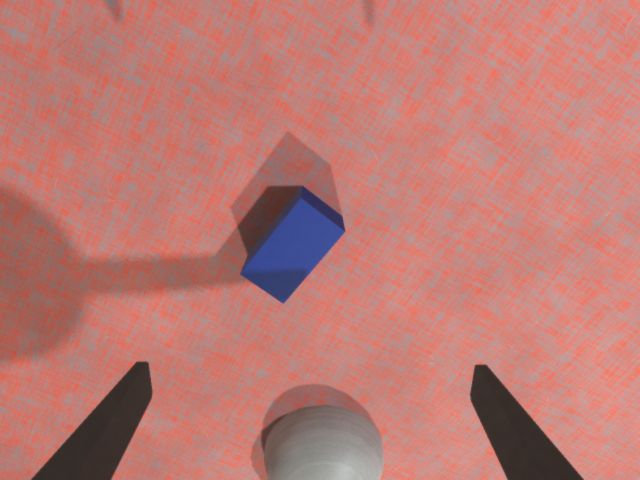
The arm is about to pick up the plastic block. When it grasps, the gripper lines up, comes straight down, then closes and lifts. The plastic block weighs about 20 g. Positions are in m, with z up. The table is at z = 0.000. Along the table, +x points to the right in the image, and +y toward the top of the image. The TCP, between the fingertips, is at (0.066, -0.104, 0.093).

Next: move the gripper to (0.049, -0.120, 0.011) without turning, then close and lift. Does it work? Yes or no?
No

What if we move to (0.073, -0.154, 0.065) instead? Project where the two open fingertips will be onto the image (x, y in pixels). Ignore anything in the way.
(211, 439) and (449, 440)

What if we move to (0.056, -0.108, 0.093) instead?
(116, 389) and (435, 392)

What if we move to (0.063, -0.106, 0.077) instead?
(160, 350) and (444, 353)

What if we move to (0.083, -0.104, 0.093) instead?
(209, 377) and (530, 379)

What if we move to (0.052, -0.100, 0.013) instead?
(181, 257) and (383, 259)

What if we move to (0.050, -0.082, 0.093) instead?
(76, 309) and (420, 312)
